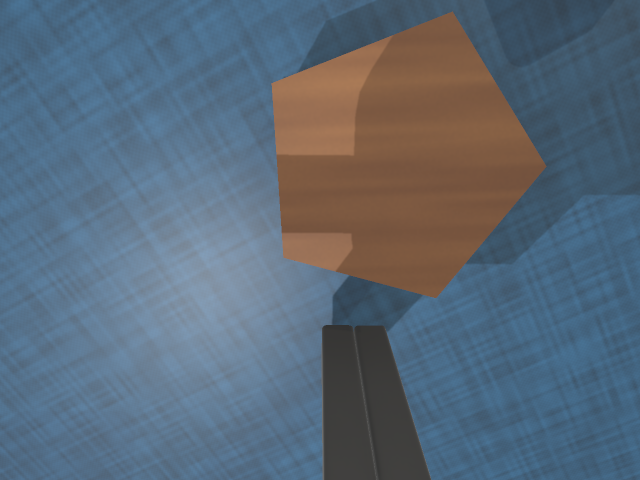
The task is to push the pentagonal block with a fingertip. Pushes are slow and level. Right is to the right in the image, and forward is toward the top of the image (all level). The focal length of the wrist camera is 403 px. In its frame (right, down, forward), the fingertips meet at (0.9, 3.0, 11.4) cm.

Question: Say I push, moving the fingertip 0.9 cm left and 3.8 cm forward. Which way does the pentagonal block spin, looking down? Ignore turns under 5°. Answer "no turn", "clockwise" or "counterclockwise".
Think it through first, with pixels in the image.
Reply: The push goes from (353, 344) to (321, 213).
In the image, it goes mostly up.
The center of mass is at (383, 161). Projected to the push's height, it's at (379, 158).
The push's line passes left of the center of mass.
Pushing up, left of the center of mass, turns it clockwise.
Answer: clockwise
